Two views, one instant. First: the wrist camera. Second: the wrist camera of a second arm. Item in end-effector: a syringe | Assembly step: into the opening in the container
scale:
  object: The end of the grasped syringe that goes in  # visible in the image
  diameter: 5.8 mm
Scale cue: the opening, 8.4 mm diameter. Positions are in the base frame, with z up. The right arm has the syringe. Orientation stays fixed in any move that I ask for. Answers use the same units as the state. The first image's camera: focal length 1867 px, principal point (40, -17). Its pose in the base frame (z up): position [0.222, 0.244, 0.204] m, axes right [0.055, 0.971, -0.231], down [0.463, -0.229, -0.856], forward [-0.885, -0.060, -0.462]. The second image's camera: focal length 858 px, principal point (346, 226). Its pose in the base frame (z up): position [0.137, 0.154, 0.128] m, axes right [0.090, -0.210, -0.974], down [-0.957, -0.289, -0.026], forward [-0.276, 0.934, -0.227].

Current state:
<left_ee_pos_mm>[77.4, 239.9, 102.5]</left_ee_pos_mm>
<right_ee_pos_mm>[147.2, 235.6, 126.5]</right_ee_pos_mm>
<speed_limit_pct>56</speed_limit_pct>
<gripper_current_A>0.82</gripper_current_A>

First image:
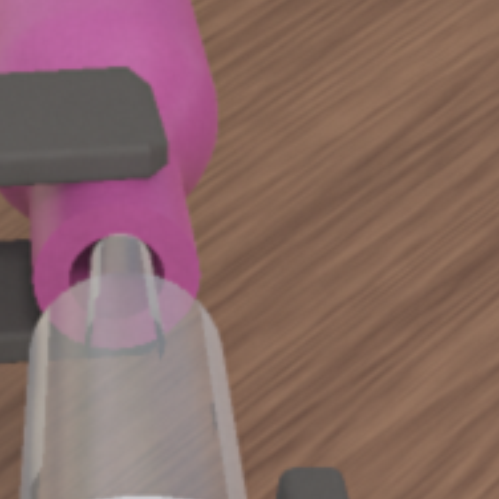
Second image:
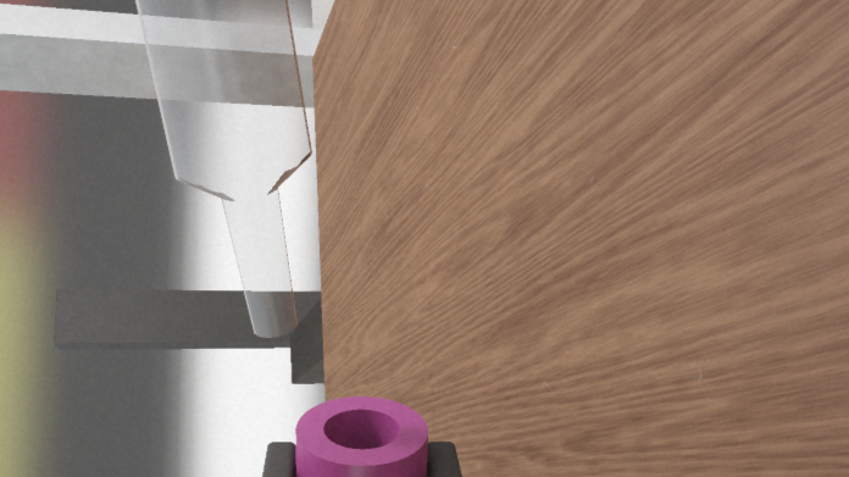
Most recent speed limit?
56%
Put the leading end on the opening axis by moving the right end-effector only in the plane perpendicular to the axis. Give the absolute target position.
[148.0, 234.1, 117.5]
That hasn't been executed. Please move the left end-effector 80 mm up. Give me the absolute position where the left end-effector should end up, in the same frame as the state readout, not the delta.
[77.4, 239.9, 182.5]
